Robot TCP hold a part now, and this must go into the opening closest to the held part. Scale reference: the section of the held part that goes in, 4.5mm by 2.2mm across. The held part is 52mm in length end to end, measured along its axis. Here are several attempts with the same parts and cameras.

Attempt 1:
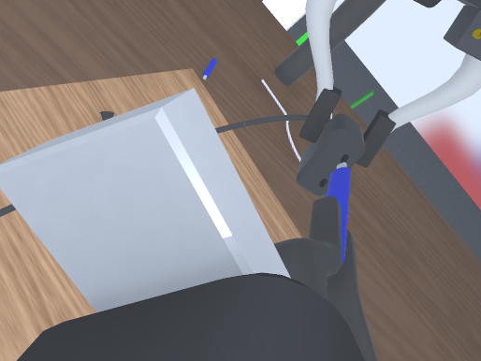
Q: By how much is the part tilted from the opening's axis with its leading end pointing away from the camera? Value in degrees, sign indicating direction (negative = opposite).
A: 3.7
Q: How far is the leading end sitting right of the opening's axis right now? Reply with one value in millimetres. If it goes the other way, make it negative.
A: -1
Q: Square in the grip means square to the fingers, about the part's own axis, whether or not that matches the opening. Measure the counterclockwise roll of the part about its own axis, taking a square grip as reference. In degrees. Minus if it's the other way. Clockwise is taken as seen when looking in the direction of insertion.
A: 8.3
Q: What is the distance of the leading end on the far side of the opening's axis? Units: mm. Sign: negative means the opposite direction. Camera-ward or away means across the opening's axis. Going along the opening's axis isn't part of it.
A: -3
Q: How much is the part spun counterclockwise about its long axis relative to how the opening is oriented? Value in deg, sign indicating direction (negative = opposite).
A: -25.0

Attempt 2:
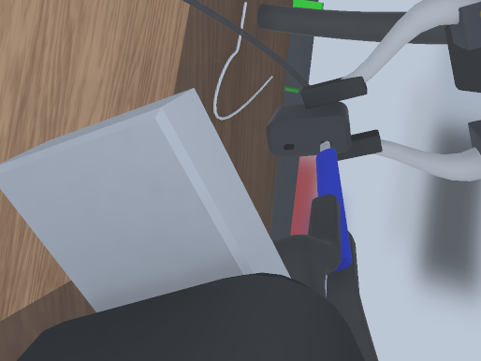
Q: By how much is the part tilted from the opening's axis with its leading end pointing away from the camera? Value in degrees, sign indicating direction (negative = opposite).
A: -9.3
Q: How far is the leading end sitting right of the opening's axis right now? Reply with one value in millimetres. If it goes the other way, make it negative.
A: 0
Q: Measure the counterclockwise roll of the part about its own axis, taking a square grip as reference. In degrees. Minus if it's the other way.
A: 13.3
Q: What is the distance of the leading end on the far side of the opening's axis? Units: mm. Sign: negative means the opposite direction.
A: -3
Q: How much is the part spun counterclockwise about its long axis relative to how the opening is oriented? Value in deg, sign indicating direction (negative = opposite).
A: 27.3

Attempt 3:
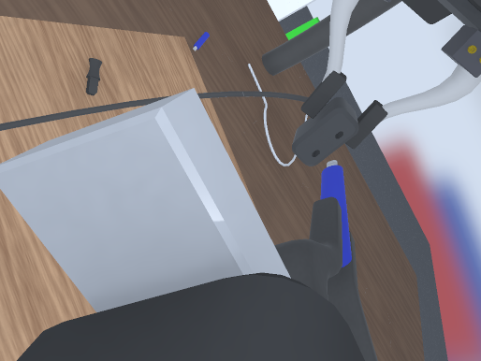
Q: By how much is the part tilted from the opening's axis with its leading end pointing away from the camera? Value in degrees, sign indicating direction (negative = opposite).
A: 1.2
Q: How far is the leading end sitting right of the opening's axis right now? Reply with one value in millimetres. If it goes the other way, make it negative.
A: -4
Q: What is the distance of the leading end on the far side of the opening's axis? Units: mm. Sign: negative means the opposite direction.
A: -1

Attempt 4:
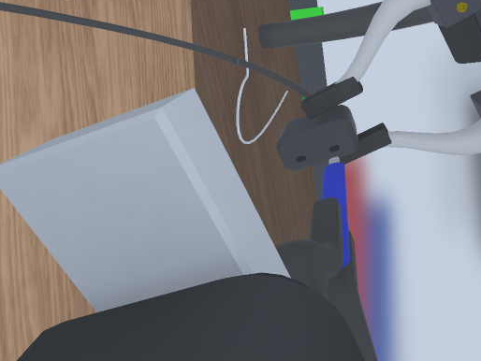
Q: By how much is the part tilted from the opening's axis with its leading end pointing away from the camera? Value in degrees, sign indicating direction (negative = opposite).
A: 0.0
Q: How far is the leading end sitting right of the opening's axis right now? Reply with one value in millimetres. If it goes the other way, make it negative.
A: 0
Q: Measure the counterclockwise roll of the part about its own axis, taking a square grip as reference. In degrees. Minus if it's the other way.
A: 0.0
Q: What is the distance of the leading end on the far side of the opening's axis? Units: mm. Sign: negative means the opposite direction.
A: 0
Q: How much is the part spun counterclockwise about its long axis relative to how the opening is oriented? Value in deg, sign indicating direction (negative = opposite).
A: 0.0

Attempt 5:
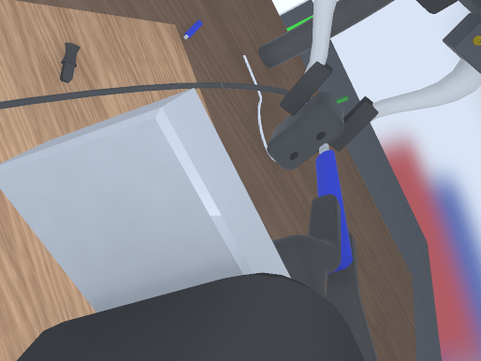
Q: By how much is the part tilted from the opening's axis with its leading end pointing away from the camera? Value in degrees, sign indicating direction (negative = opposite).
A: -7.3
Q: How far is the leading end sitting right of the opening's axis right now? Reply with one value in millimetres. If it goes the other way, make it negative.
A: 2
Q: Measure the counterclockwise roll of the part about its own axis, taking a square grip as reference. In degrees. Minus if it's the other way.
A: 21.0
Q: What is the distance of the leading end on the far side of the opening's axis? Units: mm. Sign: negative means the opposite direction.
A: 0
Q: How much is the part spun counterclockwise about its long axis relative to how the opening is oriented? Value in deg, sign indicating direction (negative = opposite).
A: 1.4

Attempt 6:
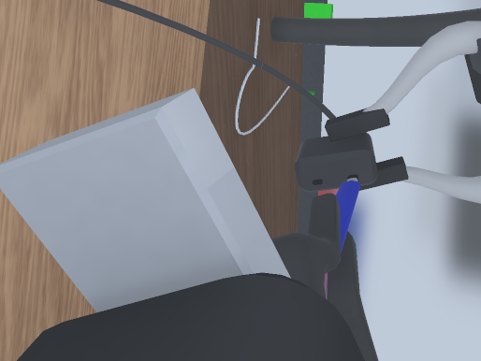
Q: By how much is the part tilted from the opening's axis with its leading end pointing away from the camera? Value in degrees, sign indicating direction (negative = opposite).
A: 12.5
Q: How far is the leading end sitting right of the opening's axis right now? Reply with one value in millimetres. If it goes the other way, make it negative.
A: 0
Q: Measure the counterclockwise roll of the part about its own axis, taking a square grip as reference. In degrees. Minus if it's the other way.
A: 0.7
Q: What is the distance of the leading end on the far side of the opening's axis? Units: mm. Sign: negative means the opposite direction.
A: -3
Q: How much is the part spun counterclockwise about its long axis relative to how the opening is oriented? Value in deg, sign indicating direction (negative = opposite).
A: 9.5

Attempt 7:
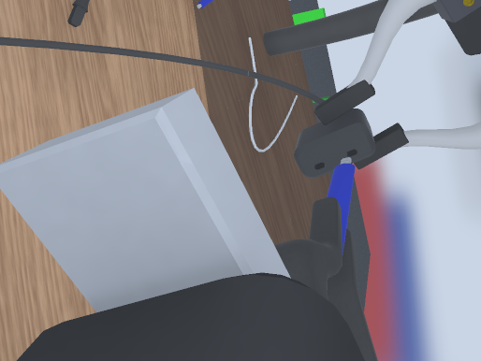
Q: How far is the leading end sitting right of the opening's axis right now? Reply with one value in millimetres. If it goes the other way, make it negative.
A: -3
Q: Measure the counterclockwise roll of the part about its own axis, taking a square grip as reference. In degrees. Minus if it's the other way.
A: 0.1
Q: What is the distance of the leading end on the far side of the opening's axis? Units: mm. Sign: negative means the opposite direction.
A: -2
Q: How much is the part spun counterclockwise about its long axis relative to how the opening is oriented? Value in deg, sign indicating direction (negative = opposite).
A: -5.3

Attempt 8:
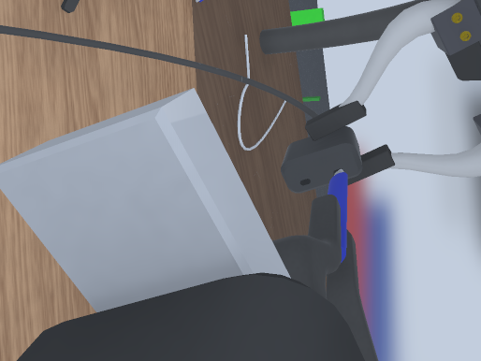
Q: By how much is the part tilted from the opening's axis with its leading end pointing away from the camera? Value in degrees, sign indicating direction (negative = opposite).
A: 8.0
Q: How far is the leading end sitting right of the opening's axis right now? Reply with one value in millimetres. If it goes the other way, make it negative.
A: 0
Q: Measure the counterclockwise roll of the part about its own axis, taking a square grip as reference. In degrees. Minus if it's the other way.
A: 21.3
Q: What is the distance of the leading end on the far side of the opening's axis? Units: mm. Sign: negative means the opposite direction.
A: -5
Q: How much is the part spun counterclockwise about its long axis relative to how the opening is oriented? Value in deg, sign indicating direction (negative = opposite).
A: 21.3
